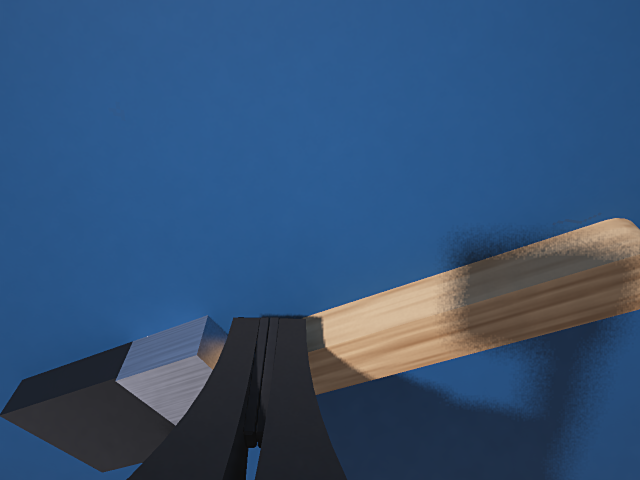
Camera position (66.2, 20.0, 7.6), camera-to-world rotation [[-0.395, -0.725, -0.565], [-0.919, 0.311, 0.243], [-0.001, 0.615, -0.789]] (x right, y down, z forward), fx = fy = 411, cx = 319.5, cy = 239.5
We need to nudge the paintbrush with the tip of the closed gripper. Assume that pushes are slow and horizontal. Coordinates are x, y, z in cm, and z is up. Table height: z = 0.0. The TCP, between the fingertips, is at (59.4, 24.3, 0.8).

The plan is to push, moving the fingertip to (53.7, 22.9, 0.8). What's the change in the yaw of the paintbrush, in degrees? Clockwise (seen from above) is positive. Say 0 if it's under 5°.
35
